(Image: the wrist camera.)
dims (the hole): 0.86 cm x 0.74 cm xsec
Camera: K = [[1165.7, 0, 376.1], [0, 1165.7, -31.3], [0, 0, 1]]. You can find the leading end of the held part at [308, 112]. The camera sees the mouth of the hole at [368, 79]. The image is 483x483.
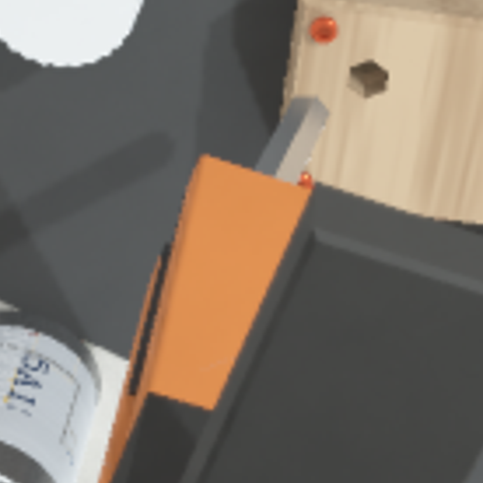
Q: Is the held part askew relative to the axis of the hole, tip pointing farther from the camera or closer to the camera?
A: Farther

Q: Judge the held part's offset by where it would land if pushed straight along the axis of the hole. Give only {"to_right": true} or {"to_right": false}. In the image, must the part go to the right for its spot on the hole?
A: {"to_right": true}

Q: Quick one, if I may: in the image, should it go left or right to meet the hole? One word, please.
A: right

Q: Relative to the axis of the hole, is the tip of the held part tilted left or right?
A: Right

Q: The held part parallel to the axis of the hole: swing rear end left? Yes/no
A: No

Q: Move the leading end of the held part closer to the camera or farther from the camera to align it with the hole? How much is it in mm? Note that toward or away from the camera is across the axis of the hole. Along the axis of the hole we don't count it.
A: 2.1 mm closer

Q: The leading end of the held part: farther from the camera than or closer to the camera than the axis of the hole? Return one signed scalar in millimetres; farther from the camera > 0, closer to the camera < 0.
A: 2.1

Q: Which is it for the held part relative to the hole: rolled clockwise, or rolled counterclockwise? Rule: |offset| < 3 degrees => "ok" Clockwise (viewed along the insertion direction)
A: Clockwise

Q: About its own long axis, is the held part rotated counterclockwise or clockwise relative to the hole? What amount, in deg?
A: 13 degrees clockwise

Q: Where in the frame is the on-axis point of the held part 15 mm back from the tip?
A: [289, 151]

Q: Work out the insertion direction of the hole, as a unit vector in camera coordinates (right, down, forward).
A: [-0.01, -0.40, 0.92]

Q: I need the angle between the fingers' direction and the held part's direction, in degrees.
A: 11

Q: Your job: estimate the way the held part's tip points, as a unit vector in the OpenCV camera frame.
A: [0.17, -0.33, 0.93]

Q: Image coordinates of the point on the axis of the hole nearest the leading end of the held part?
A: [368, 104]

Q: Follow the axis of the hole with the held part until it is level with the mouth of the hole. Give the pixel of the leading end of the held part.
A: [311, 87]
